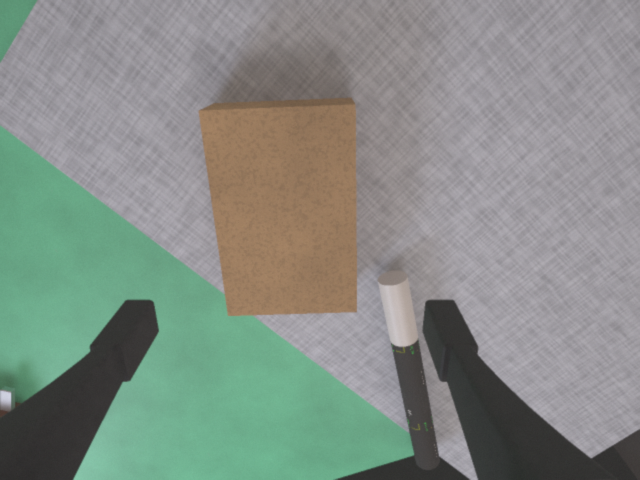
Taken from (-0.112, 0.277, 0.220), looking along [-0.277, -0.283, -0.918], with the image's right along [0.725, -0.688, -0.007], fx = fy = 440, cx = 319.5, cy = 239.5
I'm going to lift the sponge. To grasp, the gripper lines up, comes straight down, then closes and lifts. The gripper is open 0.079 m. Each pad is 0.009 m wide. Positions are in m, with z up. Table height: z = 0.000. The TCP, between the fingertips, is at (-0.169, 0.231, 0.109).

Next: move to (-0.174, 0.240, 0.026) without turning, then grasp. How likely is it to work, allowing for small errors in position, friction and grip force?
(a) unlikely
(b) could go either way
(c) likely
b

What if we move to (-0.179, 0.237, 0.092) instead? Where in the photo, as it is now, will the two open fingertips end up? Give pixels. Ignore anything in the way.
(141, 296) and (378, 295)

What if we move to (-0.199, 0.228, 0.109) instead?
(106, 375) and (354, 376)

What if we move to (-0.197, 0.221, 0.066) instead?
(170, 311) and (362, 311)
